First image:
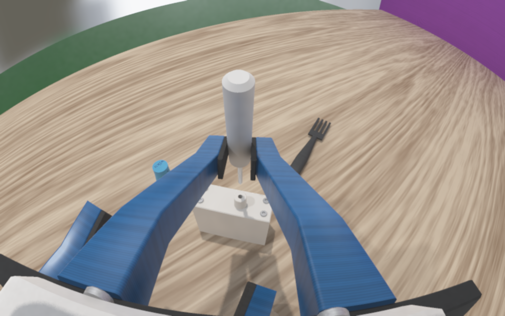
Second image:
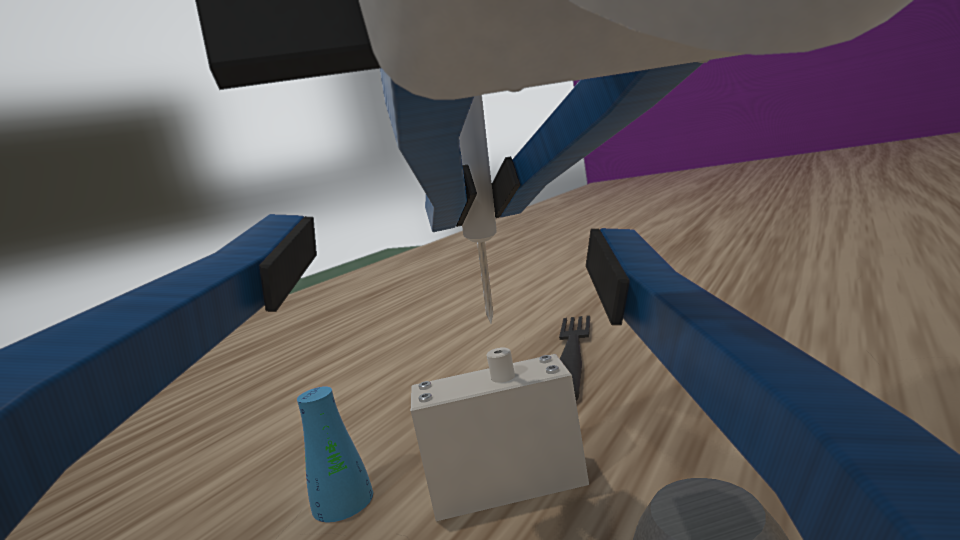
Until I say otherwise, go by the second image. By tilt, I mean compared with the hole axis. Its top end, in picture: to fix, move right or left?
left
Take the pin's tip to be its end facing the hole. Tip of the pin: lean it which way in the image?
Right
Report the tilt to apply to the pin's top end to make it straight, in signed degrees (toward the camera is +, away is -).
-12°
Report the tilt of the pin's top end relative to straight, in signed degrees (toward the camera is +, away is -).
+12°
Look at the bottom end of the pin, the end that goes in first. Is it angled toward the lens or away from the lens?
away
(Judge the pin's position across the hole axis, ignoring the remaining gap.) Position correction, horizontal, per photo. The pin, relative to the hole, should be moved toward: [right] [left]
Right
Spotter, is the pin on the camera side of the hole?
No
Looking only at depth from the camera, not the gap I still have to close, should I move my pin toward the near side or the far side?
Toward the near side.
